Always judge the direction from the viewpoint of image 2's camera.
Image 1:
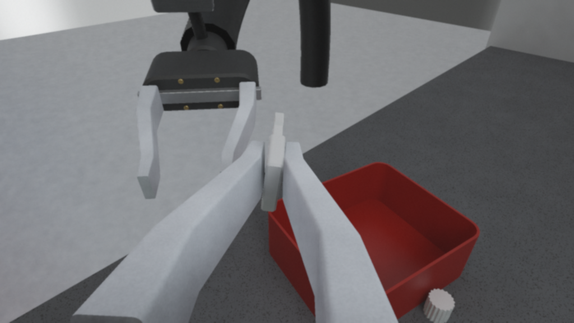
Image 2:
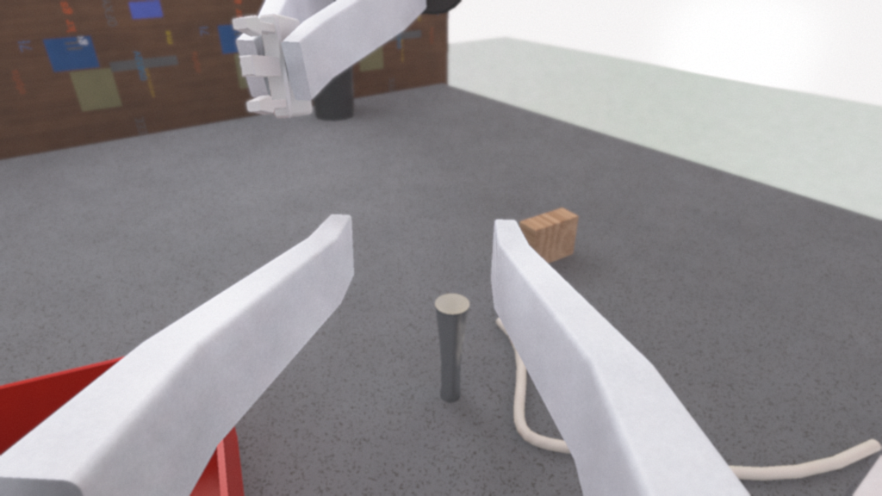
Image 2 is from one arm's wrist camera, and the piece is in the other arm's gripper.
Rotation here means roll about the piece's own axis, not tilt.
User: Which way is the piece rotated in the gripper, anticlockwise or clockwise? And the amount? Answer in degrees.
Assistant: 7 degrees anticlockwise
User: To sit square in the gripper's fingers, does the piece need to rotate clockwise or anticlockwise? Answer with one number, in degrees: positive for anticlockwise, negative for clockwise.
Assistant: -7
